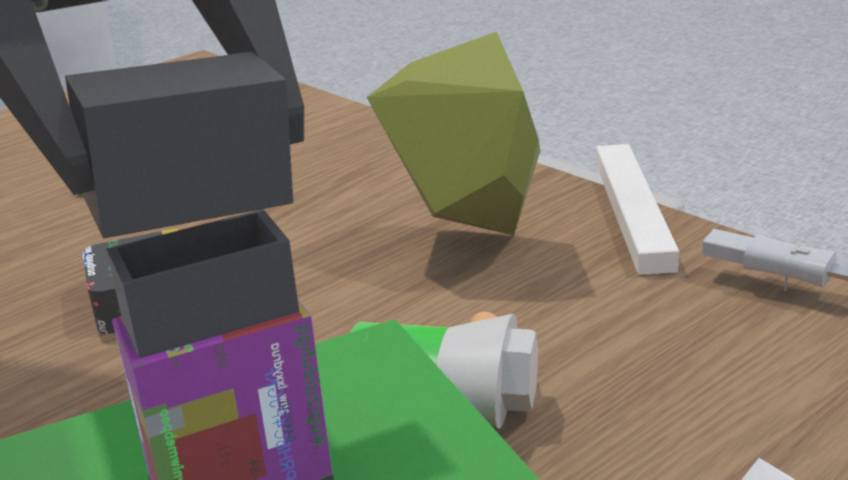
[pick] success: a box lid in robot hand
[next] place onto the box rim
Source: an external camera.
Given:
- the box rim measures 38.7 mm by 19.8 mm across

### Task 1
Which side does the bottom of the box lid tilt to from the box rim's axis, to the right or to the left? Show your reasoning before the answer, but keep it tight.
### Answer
Bottom at (187, 201)
20 mm back along its center line: (179, 119)
If it were straight, that would be at (172, 120)
The difference has a component of 6.3 px to the right
At about 4.58 px/mm, that's 6.3 / 4.58 = 1.4 mm
Its upper end leans asin(1.4 / 20) = 4° that way, so its bottom points to the left
Answer: left
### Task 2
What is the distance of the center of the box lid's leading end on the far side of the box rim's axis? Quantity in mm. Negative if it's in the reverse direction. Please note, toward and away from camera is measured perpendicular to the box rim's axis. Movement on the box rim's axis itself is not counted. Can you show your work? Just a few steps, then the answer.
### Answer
Bottom at (187, 201), box rim at (197, 244)
Gap along the axis ≈ 10.1 mm
Pushed straight on, it lands at (195, 239)
Its miss has a component of 5.0 px further from the camera
Scale that way ≈ 1.88 px/mm
Offset = 5.0 / 1.88 = 2.7 mm
Answer: 2.7
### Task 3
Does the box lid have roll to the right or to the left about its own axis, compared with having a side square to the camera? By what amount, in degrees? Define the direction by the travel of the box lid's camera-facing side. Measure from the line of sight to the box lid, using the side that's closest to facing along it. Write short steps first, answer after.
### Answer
Across its bottom, its midline runs from (92, 218) to (276, 185)
Square to the camera, that would run from (91, 210) to (281, 192)
So it's rolled about 12° to the right
Answer: right, 12 degrees
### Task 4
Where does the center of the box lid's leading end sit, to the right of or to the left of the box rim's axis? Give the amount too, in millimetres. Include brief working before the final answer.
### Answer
Bottom at (187, 201), box rim at (197, 244)
Gap along the axis ≈ 10.1 mm
Pushed straight on, it lands at (195, 239)
Its miss has a component of 1.4 px to the left
Scale that way ≈ 4.35 px/mm
Offset = 1.4 / 4.35 = 0.3 mm
Answer: left, 0.3 mm
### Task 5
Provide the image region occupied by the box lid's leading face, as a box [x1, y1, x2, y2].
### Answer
[83, 168, 293, 239]
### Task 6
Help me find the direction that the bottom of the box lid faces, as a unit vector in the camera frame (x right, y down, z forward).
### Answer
[0.00, 0.90, 0.44]
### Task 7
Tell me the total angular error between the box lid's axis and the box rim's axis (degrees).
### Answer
4 degrees
